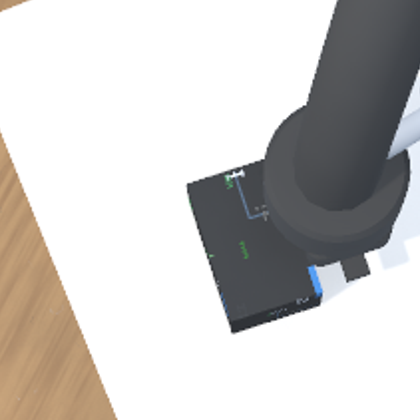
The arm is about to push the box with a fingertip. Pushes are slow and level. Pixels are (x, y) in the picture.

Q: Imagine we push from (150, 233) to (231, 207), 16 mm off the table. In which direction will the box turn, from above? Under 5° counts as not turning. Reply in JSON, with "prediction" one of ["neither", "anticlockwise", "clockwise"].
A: {"prediction": "clockwise"}
